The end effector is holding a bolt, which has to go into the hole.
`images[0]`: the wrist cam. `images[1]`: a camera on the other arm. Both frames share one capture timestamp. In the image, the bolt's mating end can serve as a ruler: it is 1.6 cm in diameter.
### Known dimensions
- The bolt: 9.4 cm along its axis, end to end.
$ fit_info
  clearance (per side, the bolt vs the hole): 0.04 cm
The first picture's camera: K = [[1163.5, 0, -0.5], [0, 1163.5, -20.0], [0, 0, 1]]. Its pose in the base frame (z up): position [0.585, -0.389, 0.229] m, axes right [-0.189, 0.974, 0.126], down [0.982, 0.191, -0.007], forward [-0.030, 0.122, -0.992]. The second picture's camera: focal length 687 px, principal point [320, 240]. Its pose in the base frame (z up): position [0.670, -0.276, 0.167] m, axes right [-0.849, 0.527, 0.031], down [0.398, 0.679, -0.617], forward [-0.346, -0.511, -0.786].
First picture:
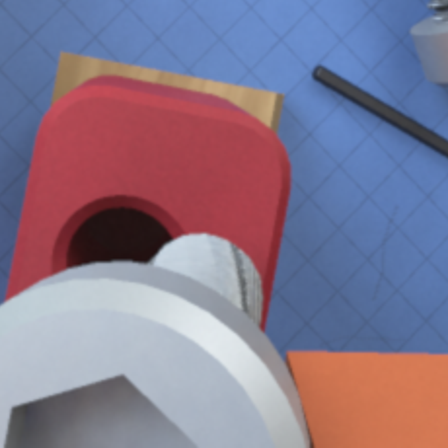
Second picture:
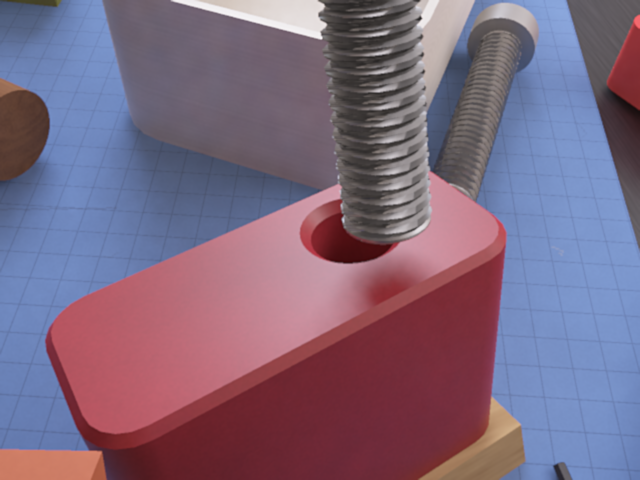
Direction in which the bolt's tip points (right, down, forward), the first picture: [0.23, 0.13, 0.96]
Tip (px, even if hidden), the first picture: [203, 291]
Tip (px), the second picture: [387, 222]
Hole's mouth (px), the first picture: [122, 266]
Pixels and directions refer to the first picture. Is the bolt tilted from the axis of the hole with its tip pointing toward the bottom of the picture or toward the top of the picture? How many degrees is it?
Down, 4°
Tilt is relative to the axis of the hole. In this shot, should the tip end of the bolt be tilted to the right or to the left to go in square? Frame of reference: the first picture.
It should be tilted to the left.
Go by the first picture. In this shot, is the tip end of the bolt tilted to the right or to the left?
It's tilted to the right.
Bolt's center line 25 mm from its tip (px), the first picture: [189, 318]
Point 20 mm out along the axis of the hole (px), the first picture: [120, 296]
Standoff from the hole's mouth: 8.3 mm
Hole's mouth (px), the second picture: [352, 228]
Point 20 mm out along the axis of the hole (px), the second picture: [344, 141]
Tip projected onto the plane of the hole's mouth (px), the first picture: [200, 278]
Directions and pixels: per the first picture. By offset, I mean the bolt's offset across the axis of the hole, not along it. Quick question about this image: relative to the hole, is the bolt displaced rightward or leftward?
It's displaced rightward.
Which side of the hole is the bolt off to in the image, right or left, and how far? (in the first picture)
Right, 11.2 mm
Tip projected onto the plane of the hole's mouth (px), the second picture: [388, 257]
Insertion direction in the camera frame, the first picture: [0.12, 0.05, 0.99]
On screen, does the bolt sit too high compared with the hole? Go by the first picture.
No
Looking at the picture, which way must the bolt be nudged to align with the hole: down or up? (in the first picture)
Up
